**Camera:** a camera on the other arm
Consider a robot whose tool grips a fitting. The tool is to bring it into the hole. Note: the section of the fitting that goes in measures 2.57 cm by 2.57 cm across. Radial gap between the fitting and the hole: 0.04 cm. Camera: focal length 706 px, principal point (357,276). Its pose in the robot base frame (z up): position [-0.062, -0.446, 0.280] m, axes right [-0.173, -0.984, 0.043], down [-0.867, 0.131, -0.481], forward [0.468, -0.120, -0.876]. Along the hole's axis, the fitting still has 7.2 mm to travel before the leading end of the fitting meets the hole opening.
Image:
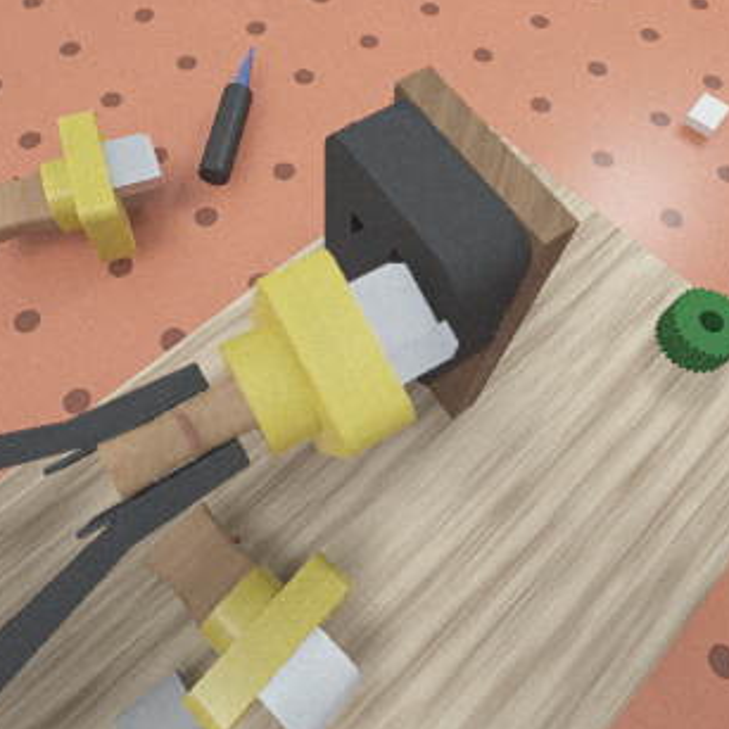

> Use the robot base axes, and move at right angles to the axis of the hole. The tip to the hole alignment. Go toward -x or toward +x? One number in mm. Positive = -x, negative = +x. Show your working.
Move toward the bottom of the picture ≈ -17.6 mm, along [-0.85, -0.38, -0.36]
Move further from the camera ≈ 29.0 mm, along [0.33, 0.15, -0.93]
x: -17.6 × -0.85 + 29.0 × 0.33 = 24.5 mm
So: -24.5
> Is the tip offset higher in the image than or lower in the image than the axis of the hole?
lower
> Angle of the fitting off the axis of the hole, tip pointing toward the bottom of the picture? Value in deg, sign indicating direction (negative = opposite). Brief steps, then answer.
Tip at (422,308)
50 mm back along its center line: (233,408)
If it were straight, that would be at (240,419)
The difference has a component of 11.6 px toward the top of the picture
At about 4.51 px/mm, that's 11.6 / 4.51 = 2.6 mm
Its tail end leans asin(2.6 / 50) = 3° that way, so its tip points toward the bottom of the picture
So: 3
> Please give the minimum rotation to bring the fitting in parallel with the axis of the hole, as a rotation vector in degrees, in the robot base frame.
[2, 1, 4]
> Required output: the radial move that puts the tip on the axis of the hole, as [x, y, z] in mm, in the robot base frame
[24.6, 11.0, -20.7]
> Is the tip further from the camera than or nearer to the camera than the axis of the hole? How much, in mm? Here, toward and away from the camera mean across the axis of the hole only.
nearer, 29.0 mm
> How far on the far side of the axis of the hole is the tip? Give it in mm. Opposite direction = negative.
-29.0
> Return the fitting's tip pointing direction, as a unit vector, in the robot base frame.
[0.34, -0.94, 0.03]
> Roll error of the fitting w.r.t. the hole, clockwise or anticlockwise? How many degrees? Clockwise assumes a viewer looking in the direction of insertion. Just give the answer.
clockwise, 18°
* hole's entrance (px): (377,256)
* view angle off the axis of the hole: 70°
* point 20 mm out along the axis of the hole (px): (318,290)
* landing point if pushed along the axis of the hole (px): (445,294)
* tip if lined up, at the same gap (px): (356,268)
